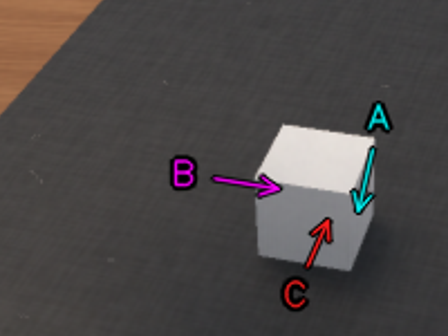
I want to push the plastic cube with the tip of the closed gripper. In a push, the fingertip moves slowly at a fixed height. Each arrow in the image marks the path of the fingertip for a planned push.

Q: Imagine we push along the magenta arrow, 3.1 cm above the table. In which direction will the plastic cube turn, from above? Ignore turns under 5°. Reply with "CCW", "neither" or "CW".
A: CCW
